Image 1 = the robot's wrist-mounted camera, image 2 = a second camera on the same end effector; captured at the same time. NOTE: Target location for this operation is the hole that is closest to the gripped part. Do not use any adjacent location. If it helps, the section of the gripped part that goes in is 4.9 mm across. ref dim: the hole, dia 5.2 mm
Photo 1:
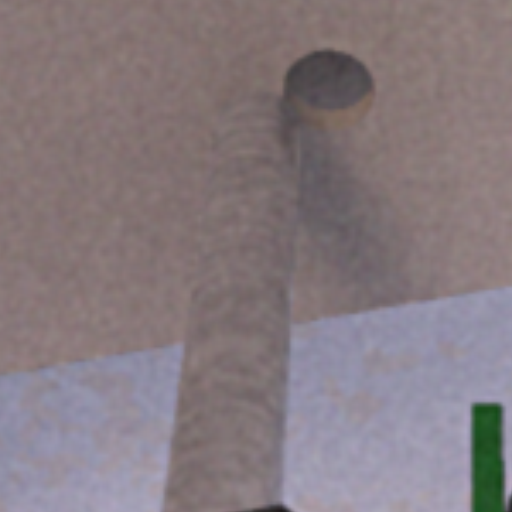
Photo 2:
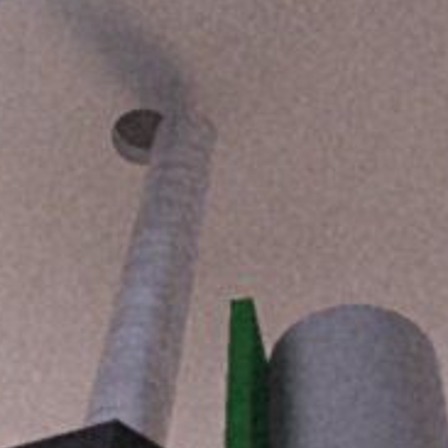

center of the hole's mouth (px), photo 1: (328, 90)
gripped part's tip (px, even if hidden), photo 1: (257, 121)
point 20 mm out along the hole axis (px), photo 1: (306, 299)
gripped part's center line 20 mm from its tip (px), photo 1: (237, 339)
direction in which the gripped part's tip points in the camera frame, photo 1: [-0.06, -0.41, 0.91]
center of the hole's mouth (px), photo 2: (144, 137)
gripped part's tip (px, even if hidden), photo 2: (187, 133)
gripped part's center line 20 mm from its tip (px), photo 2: (154, 293)
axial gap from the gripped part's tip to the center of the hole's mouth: 1.9 mm
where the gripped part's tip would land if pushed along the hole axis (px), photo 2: (189, 121)
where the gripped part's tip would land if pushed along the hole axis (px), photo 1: (260, 104)

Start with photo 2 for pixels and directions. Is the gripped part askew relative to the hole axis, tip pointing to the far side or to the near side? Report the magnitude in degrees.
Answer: near side, 1°

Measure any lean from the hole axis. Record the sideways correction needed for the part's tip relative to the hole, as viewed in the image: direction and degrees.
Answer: Left, 2°

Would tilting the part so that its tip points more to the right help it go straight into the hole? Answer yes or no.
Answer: no

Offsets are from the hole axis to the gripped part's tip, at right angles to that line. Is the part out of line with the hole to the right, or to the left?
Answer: right

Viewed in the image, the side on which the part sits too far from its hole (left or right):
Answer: Right

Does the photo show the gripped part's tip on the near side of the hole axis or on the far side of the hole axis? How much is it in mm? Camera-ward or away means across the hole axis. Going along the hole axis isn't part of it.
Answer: near side, 2.1 mm

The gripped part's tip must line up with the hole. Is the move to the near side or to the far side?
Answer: far side

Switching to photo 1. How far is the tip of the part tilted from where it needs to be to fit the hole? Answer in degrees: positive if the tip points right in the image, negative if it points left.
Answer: -2°

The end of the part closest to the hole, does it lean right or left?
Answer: It leans left.

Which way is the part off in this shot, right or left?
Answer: It's off to the left.

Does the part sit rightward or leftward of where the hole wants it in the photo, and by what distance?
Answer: Leftward, 3.7 mm
